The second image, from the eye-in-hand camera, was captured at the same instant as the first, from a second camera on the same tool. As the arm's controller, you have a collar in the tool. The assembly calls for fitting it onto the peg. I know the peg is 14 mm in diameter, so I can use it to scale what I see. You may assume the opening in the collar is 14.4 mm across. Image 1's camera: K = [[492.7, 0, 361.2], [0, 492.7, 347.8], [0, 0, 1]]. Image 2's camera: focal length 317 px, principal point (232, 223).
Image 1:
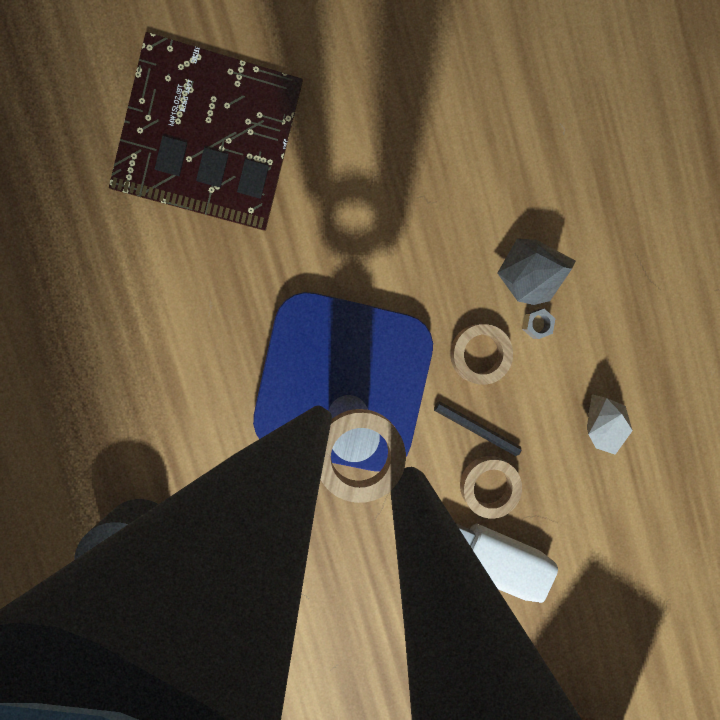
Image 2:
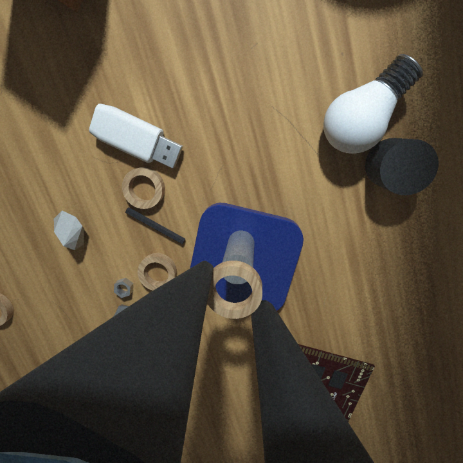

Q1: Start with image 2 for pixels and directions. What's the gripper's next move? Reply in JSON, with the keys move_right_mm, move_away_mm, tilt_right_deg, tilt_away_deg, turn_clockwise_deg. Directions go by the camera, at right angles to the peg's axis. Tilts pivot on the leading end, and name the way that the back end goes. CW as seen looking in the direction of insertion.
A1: {"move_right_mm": 0.0, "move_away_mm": 0.1, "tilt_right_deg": 0, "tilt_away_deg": 0, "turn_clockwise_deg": 0}
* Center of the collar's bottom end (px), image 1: (359, 451)
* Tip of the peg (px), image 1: (354, 437)
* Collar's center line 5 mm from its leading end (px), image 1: (360, 457)
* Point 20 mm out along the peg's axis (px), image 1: (360, 456)
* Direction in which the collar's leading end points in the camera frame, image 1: [-0.08, -0.05, 1.00]
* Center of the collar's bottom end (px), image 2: (234, 286)
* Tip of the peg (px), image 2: (236, 269)
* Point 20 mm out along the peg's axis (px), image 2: (233, 292)
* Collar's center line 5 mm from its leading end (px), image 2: (233, 292)
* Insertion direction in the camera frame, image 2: [0.08, -0.28, 0.96]
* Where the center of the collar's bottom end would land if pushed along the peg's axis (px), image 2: (236, 269)
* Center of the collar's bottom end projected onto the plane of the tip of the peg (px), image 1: (355, 437)
